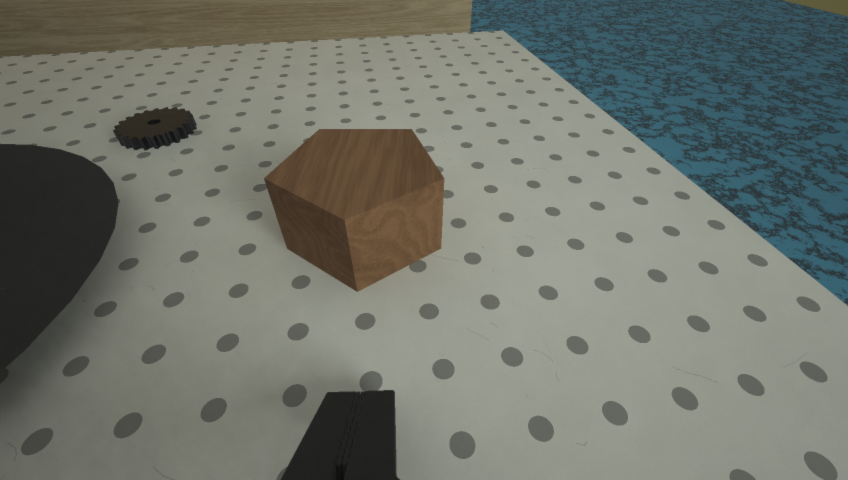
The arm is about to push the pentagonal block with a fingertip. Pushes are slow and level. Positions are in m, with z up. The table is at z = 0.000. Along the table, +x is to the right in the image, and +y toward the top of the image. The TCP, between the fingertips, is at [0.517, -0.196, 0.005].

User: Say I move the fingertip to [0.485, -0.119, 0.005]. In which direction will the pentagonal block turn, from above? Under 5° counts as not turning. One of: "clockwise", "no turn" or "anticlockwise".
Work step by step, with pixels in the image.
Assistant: The push goes from [361, 409] to [312, 242].
In the image, it goes mostly up.
The center of mass is at [362, 200]. Projected to the push's height, it's at [365, 224].
The push's line passes left of the center of mass.
Pushing up, left of the center of mass, turns it clockwise.
Answer: clockwise

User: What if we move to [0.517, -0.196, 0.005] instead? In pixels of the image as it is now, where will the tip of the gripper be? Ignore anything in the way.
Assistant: [362, 409]

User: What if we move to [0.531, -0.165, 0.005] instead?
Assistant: [408, 325]
